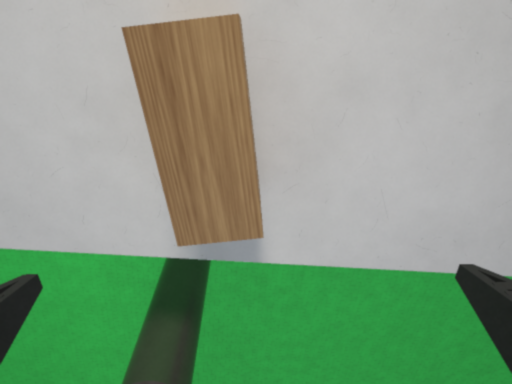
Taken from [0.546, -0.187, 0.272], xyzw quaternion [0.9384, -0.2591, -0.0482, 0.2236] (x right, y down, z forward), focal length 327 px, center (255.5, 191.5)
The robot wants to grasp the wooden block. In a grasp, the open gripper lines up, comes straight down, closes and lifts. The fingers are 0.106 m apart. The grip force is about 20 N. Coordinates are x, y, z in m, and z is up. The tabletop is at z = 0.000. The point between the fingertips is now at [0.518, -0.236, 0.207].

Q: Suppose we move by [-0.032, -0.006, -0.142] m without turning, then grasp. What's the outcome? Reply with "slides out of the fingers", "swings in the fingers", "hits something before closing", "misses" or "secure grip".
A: secure grip

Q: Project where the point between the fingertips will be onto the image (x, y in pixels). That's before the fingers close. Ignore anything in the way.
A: [212, 158]

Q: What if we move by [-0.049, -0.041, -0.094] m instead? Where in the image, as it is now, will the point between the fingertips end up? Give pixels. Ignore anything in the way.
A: [213, 249]

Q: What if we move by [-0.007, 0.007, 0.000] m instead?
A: [213, 266]

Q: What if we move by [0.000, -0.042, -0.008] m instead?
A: [316, 343]

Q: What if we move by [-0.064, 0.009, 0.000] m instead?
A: [42, 347]
